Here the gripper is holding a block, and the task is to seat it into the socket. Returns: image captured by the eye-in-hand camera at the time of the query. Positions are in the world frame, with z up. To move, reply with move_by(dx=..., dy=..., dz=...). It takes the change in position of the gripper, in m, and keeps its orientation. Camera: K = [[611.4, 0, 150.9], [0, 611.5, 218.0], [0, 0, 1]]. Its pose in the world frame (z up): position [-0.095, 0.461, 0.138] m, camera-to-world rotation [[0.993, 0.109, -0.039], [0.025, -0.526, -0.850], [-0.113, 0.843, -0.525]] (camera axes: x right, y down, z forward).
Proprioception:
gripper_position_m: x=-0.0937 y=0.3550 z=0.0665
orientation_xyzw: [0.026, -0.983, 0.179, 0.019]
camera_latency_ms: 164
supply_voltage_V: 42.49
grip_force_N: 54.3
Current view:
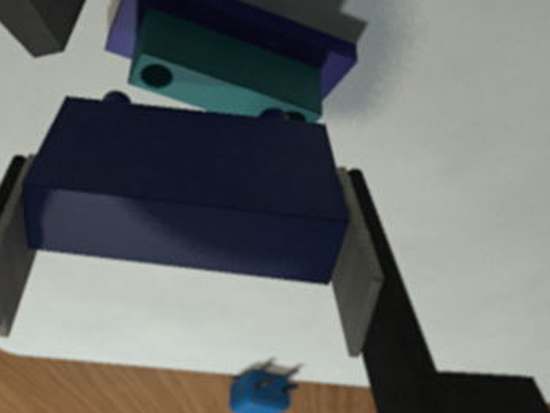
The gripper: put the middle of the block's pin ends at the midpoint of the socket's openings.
move_by(dx=0.0081, dy=-0.0049, dz=-0.0097)
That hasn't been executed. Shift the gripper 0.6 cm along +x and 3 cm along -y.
move_by(dx=0.0060, dy=-0.0300, dz=0.0000)
